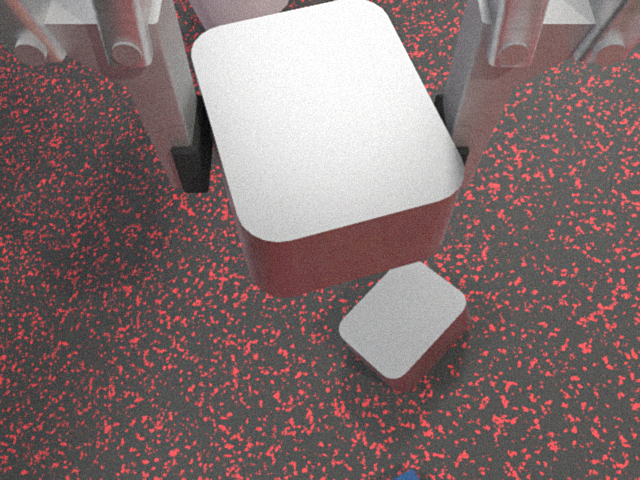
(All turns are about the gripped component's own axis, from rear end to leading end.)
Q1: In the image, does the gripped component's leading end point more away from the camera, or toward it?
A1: away

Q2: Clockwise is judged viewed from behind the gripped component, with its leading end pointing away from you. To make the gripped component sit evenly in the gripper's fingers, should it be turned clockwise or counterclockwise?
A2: clockwise
